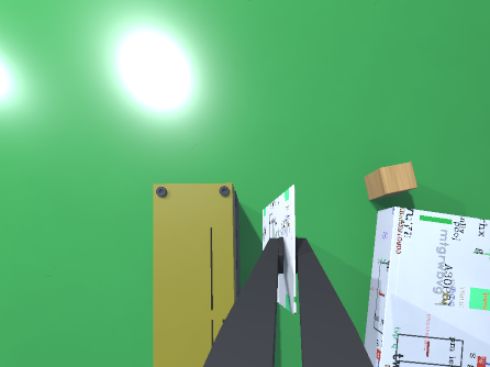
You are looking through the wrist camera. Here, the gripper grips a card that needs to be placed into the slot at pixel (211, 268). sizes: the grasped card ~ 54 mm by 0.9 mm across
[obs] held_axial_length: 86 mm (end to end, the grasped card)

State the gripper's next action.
Tilt the card's back end 7° left, pivoting on its tip. Shift the card 33.7 mm left and 11.8 mm down in the image. Then slide it straight in.
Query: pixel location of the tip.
(263, 250)
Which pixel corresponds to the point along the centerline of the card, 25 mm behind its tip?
(269, 250)
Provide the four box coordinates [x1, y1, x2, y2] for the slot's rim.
[210, 229, 213, 308]
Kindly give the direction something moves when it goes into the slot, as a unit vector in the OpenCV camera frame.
[-0.12, 0.08, 0.99]
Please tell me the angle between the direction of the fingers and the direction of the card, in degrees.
33
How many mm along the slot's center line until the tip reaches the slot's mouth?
Unclear when looking along the axis: about 0 to 21 mm. A side view would help.
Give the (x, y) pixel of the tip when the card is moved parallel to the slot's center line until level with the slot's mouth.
(262, 250)
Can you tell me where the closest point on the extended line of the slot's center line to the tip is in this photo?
(211, 268)
